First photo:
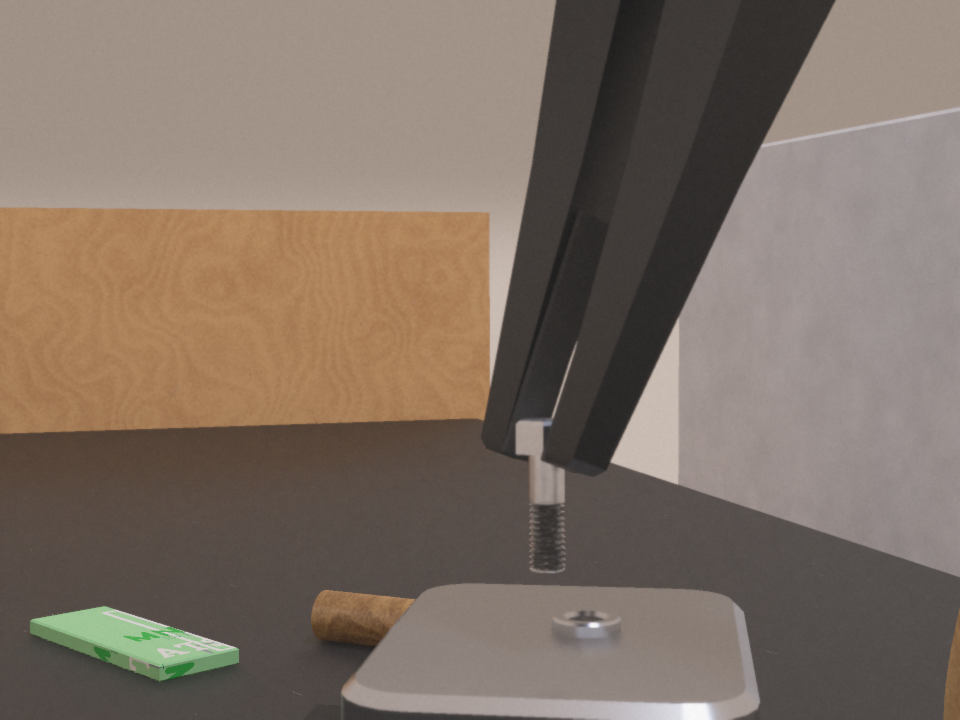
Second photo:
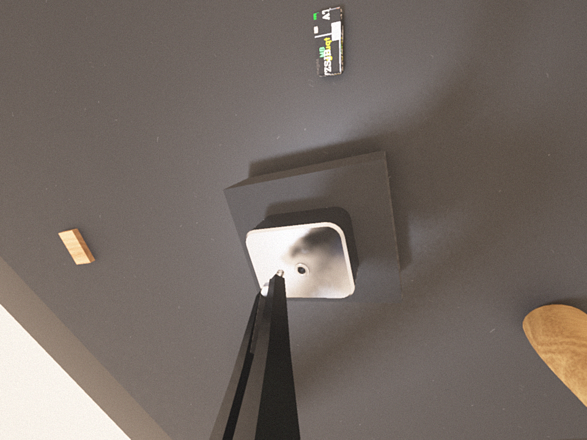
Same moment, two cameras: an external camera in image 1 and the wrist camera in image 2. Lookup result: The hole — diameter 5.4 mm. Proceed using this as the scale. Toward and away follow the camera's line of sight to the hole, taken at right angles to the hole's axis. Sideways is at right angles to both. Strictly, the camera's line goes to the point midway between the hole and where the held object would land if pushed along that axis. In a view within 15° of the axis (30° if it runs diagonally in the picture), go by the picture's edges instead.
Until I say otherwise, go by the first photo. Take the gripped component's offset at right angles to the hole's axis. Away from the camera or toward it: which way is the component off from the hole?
toward
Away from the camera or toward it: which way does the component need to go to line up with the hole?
away
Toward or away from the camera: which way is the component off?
Toward the camera
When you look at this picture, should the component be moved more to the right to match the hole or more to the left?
right
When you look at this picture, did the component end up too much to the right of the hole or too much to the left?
left
